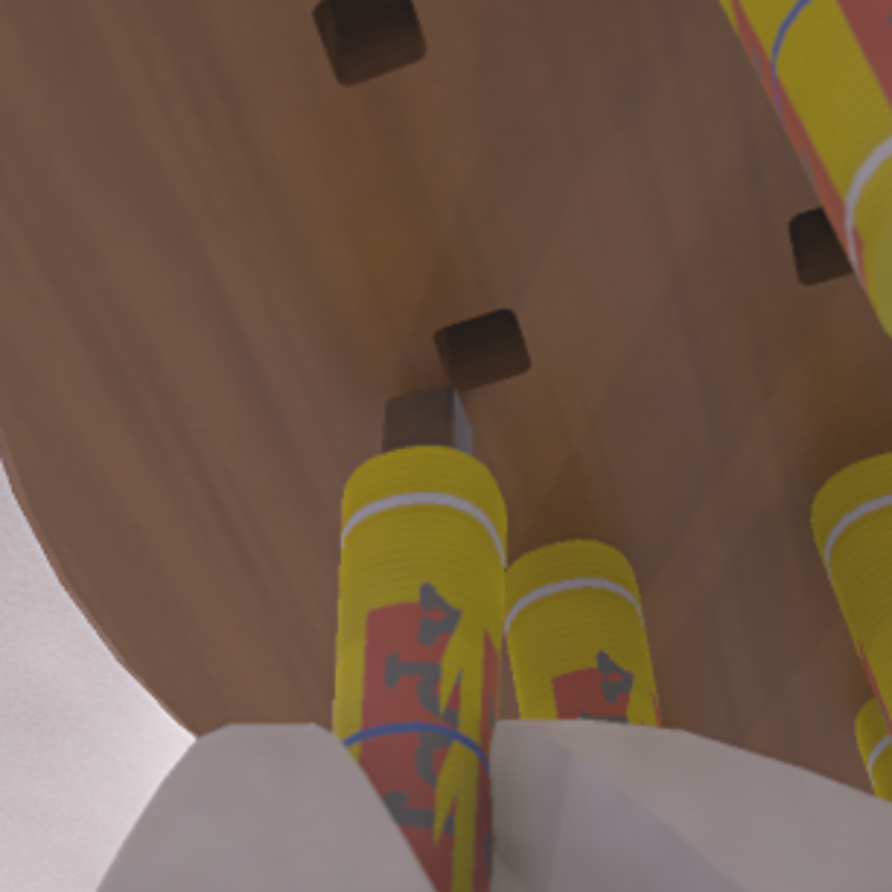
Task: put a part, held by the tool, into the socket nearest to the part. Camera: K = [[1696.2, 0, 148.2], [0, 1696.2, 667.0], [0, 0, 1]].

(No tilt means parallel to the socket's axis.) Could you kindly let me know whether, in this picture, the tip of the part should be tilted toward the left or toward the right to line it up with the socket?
The tip should be tilted toward the left.
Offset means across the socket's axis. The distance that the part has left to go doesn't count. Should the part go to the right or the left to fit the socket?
It should go to the right.
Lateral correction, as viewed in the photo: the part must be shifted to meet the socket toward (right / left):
Right
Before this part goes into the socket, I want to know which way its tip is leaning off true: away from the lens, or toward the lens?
Toward the lens
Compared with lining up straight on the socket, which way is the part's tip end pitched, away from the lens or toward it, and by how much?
Toward the lens, 4°
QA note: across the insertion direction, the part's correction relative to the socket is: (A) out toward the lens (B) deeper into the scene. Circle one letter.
A
